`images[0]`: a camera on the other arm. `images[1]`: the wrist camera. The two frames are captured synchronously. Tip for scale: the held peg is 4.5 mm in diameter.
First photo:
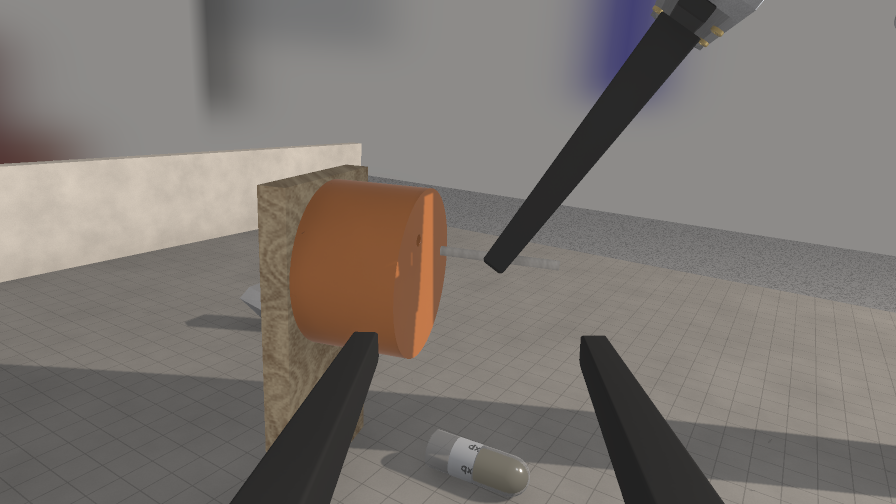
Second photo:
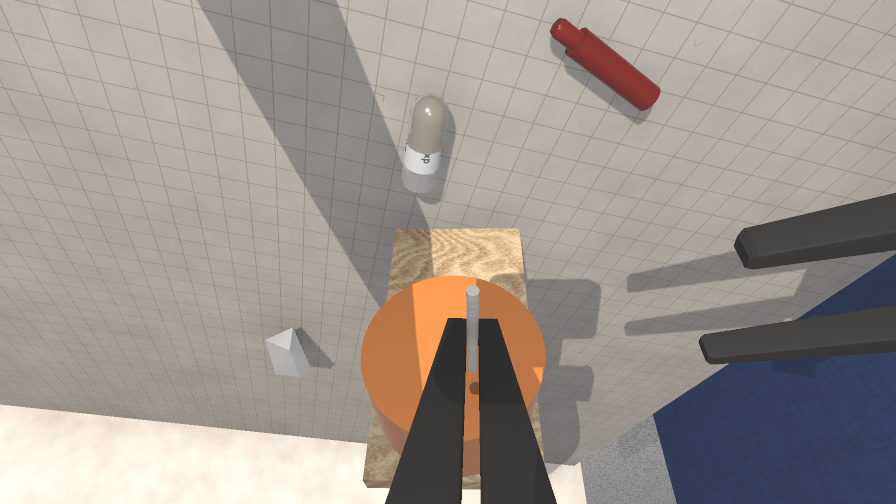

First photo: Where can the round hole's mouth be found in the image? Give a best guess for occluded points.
[418, 240]
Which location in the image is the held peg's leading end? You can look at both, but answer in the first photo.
[441, 250]
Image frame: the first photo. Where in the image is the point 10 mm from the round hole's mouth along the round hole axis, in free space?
[438, 242]
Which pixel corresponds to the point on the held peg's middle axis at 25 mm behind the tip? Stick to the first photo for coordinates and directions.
[492, 257]
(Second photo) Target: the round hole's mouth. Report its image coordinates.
[475, 387]
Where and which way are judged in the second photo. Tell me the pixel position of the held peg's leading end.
[472, 367]
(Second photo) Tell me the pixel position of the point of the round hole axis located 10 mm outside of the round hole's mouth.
[476, 377]
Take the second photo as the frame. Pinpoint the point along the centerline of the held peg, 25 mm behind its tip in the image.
[472, 337]
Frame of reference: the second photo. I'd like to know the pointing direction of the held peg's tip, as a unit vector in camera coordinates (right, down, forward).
[0.04, 0.65, 0.75]
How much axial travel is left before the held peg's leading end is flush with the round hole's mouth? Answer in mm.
10.8 mm
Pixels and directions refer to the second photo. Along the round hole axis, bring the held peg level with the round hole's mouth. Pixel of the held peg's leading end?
[472, 379]
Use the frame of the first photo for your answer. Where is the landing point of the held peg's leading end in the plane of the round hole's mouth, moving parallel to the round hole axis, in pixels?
[419, 247]
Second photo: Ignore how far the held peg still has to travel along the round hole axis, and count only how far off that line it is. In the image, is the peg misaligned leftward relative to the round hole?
Yes
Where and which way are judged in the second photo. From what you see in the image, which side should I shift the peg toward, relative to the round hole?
The right
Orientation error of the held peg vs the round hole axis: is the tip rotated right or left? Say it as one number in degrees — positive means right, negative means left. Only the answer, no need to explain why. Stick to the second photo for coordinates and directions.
0
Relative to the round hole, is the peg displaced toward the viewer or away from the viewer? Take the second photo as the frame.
Away from the viewer
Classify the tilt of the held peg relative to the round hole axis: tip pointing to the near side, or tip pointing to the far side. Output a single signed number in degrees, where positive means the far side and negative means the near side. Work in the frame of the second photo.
0
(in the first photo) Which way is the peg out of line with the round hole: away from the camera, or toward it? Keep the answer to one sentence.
It is out of line away from the camera.
